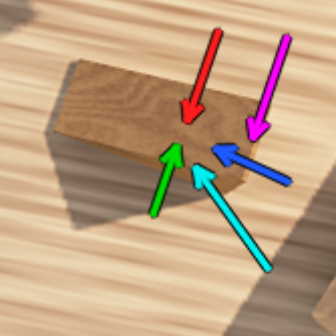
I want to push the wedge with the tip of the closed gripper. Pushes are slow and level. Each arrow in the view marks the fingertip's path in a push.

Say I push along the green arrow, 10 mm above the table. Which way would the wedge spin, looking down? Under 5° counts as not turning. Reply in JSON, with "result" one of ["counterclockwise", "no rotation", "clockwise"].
{"result": "no rotation"}
